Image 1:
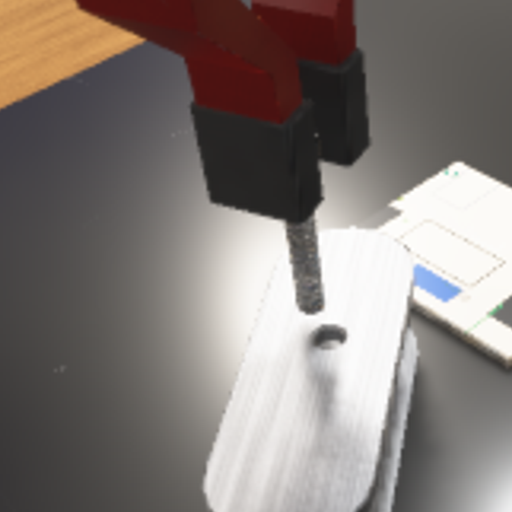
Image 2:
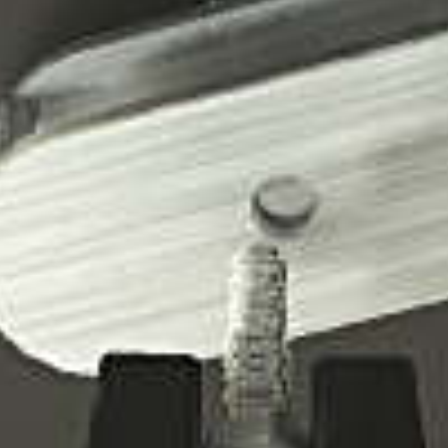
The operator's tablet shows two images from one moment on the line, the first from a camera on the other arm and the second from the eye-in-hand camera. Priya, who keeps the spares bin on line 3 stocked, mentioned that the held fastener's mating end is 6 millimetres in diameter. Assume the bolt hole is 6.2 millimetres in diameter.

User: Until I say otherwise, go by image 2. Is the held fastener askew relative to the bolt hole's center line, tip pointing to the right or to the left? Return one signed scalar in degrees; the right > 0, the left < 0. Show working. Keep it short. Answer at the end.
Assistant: Tip at (258, 267)
30 mm back along its center line: (256, 428)
If it were straight, that would be at (256, 428)
The difference has a component of 0.0 px to the left
At about 11.15 px/mm, that's 0.0 / 11.15 = 0.0 mm
Its tail end leans asin(0.0 / 30) = 0° that way
Answer: 0
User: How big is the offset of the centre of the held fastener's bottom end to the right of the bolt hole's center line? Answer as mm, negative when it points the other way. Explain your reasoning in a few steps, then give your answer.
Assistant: Tip at (258, 267), bolt hole at (286, 207)
Gap along the axis ≈ 4.2 mm
Pushed straight in, it lands at (258, 248)
Its miss has a component of 28.2 px to the left
Scale that way ≈ 9.38 px/mm
Offset = 28.2 / 9.38 = 3.0 mm
Answer: -3.0
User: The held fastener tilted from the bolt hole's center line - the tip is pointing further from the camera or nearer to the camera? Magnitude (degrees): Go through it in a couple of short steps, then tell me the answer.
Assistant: If it were straight, the held fastener would be seen about 29° from end-on
It's seen about 29° from end-on
Its tail end leans 29 - 29 = 0°
Answer: 0 deg
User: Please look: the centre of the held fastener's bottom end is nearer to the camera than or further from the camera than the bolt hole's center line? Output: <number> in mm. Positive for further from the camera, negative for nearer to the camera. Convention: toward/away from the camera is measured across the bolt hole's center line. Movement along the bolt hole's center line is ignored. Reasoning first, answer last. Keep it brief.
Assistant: Image 2: tip at (258, 267), bolt hole at (286, 207)
Image 1: tip at (311, 305), bolt hole at (328, 336)
Let g be the gap along the axis, d the offset away from image 2's camera, and s the offset to the right in image 2
s ≈ -3.0 mm
In image 2 it looks 6.3 mm out along the axis: 0.45 g + 0.89 d + 0.02 s = 6.3
In image 1 it looks 6.6 mm out along the axis: 0.73 g + 0.36 d - 0.58 s = 6.6
Solving: g = 4.2 mm, d = 5.0 mm
Answer: +5.0
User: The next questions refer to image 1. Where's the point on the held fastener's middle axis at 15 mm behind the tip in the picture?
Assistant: (303, 247)
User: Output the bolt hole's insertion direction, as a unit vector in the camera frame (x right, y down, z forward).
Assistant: [0.02, 0.72, 0.69]
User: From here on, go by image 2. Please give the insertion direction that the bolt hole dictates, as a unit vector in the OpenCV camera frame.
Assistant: [0.00, -0.36, 0.93]
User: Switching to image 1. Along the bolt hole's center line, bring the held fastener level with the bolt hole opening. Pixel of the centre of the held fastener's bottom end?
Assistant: (313, 321)
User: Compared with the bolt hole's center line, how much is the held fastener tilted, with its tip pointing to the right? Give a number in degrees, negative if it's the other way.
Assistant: 0
